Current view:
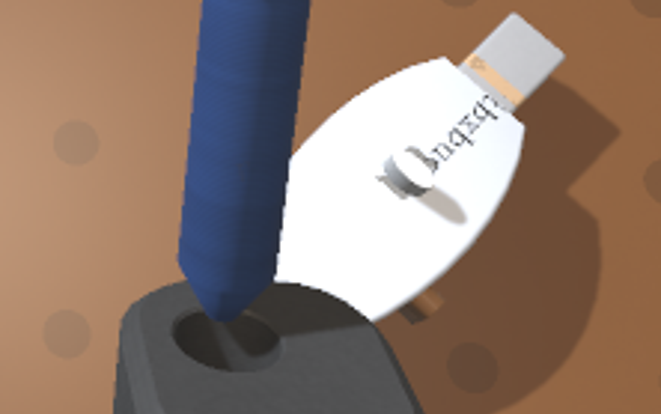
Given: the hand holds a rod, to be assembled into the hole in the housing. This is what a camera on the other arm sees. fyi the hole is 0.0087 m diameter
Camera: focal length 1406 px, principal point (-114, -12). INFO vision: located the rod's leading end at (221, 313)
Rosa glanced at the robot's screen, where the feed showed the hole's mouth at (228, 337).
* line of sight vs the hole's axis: 55.2°
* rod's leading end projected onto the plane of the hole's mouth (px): (221, 314)
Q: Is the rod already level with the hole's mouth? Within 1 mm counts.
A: yes
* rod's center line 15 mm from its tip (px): (238, 156)
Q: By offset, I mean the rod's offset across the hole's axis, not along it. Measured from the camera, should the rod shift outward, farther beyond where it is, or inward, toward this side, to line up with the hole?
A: Inward
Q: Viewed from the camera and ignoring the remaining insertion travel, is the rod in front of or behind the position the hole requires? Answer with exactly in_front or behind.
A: behind
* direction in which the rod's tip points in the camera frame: [0.00, 0.93, 0.37]
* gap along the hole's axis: 0.2 mm
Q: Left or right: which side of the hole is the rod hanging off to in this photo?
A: left
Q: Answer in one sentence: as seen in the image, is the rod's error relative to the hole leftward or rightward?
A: Its error is leftward.
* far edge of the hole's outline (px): (231, 307)
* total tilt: 0.4°
